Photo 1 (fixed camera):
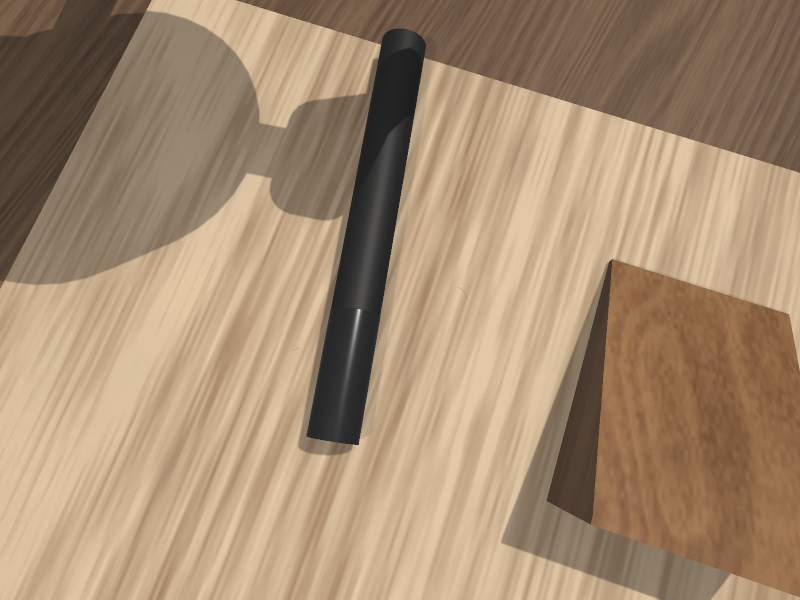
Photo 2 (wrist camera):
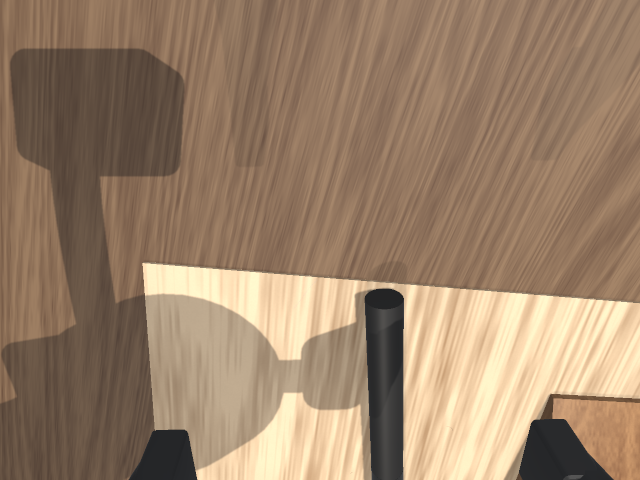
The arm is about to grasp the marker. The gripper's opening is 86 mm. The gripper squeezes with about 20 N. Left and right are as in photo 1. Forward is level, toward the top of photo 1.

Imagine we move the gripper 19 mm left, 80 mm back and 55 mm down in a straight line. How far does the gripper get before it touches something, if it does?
All the way
